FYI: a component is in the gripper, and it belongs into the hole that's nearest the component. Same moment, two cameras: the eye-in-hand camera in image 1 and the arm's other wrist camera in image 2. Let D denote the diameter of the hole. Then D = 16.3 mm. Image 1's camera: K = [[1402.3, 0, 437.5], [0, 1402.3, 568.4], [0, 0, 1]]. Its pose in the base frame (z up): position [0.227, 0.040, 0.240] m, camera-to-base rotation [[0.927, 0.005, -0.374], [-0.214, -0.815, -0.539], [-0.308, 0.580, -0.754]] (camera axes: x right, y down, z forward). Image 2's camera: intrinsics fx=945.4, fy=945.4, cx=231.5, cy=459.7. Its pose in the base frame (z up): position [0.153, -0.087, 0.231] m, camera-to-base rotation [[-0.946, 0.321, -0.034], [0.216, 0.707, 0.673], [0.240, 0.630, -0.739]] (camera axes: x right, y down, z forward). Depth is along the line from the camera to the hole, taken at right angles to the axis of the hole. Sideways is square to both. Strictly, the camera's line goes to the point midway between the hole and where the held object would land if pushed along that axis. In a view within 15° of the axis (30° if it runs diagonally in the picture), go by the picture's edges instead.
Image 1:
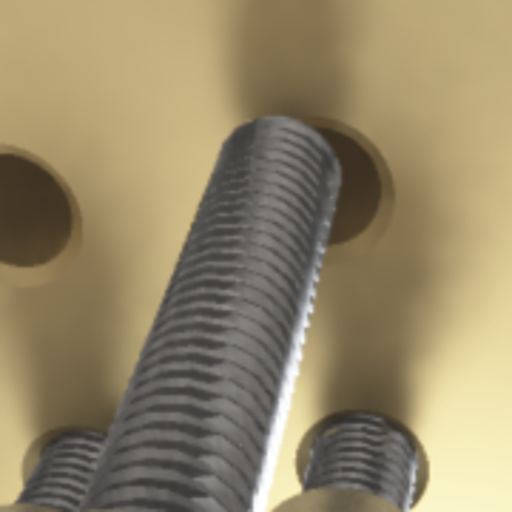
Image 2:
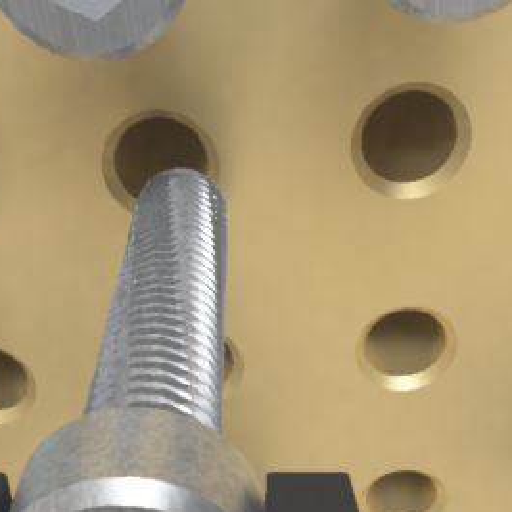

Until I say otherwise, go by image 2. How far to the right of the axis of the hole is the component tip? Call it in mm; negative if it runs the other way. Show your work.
Leading end at (182, 211), hole at (160, 168)
Gap along the axis ≈ 6.0 mm
Pushed straight in, it lands at (183, 195)
Its miss has a component of 25.7 px to the right
Scale that way ≈ 5.8 px/mm
Offset = 25.7 / 5.8 = 4.4 mm
So: 4.4
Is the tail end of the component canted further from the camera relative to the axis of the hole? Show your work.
If it were straight, the component would be seen about 27° from end-on
It's seen about 21° from end-on
Its tail end leans 27 - 21 = 6° nearer to the camera, so its leading end points further from the camera
So: no
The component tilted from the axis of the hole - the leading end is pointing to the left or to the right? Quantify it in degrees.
1° right
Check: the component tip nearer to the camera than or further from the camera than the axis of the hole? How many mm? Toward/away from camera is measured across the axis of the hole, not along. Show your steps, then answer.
Image 2: leading end at (182, 211), hole at (160, 168)
Image 1: leading end at (280, 171), hole at (318, 193)
Let g be the gap along the axis, d the offset away from image 2's camera, and s the offset to the right in image 2
s ≈ 4.4 mm
In image 2 it looks 6.5 mm out along the axis: 0.42 g + 0.91 d - 0.03 s = 6.5
In image 1 it looks -0.6 mm out along the axis: 0.39 g - 0.89 d + 0.23 s = -0.6
Solving: g = 6.1 mm, d = 4.5 mm
So: 4.5 mm further
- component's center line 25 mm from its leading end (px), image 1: (247, 274)
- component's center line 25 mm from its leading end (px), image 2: (173, 273)
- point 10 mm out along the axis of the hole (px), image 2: (157, 195)
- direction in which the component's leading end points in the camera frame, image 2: [0.01, -0.58, 0.81]
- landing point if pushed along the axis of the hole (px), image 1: (287, 155)
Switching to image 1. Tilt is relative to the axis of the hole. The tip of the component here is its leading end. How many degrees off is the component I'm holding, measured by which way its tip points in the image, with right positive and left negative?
-3°
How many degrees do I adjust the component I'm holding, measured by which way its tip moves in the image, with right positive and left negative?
3°
